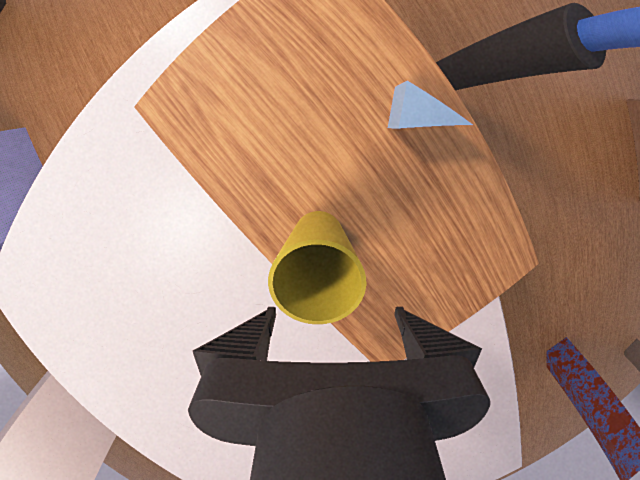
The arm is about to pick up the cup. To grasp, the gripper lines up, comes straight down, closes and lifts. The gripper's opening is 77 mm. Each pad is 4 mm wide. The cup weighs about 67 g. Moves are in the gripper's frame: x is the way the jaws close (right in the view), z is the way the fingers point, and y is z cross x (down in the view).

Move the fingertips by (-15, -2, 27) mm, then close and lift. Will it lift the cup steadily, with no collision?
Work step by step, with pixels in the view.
Open fingertips: (260, 286) and (367, 287)
Their height above the table: 109 mm
Way in: clear.
Between the pads: nothing. They close 2 mm short of it.
Answer: No
